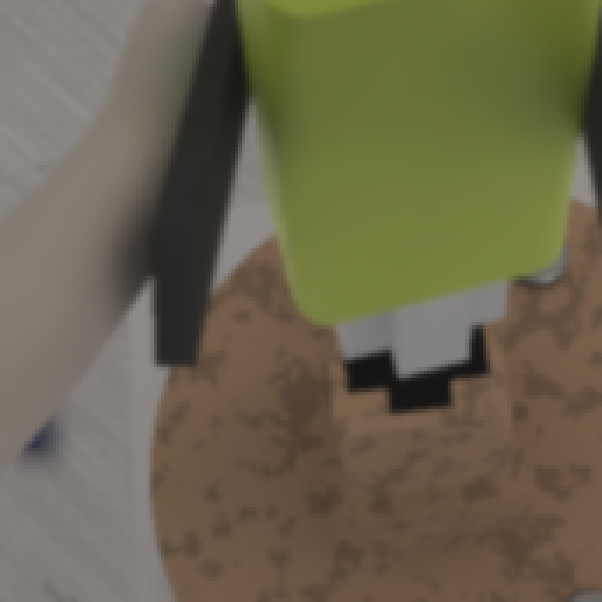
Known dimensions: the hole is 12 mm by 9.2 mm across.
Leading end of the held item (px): (412, 296)
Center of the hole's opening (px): (414, 344)
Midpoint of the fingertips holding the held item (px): (413, 34)
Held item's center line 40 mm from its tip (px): (412, 28)
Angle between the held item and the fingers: 49°
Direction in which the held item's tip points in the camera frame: [0.00, 0.55, 0.84]
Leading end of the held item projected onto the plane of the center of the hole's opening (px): (430, 418)
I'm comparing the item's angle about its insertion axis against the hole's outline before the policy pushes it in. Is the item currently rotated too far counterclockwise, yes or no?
Yes.
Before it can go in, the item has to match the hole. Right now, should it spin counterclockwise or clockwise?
clockwise
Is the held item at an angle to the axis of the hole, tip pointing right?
No
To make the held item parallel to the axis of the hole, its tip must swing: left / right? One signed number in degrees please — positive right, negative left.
3
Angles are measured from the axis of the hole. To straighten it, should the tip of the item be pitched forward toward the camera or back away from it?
The tip should be pitched forward toward the camera.
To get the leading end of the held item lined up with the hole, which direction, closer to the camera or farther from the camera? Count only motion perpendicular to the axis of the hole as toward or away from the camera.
Farther
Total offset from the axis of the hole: 6 mm
